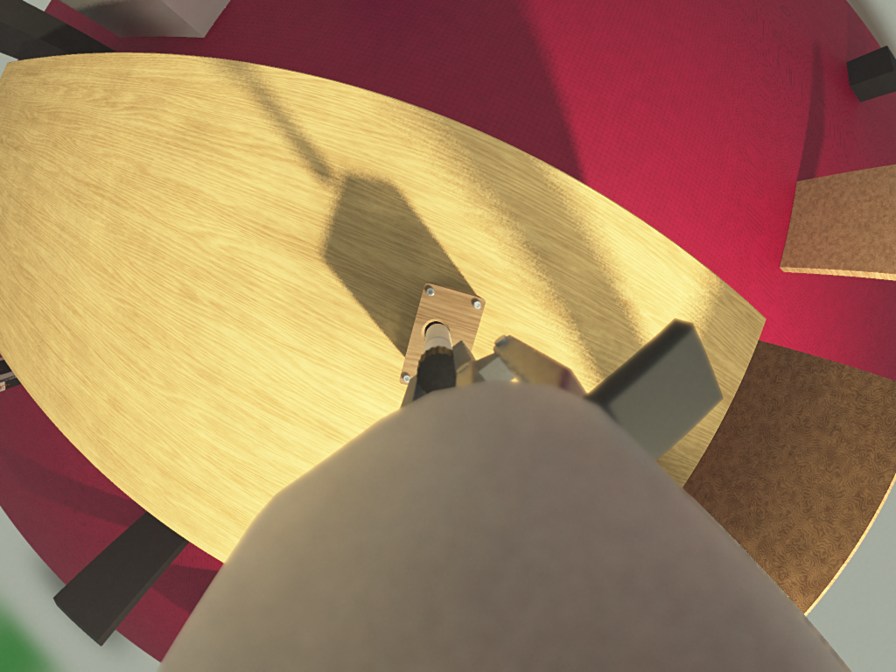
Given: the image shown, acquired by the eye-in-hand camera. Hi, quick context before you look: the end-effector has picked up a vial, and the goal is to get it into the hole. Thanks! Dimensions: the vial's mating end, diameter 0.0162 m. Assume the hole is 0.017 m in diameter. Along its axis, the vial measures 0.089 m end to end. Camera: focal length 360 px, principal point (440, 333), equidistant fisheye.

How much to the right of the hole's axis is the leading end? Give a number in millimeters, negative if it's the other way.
1.9
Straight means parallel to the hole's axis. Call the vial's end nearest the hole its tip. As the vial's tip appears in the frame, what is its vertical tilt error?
Tip tilted up
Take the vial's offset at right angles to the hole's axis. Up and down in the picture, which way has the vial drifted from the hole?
Up
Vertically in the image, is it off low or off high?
High
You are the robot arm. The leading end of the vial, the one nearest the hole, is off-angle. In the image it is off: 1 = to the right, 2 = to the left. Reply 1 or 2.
2
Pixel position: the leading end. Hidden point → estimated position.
(437, 335)
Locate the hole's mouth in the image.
(435, 333)
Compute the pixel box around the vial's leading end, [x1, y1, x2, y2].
[427, 324, 448, 345]
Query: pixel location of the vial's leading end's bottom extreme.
(437, 345)
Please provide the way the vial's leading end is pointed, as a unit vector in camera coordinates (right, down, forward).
[-0.02, -0.19, 0.98]
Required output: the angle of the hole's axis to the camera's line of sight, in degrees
9.3°
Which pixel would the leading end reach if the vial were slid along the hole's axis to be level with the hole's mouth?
(438, 330)
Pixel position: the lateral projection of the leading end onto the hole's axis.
(434, 337)
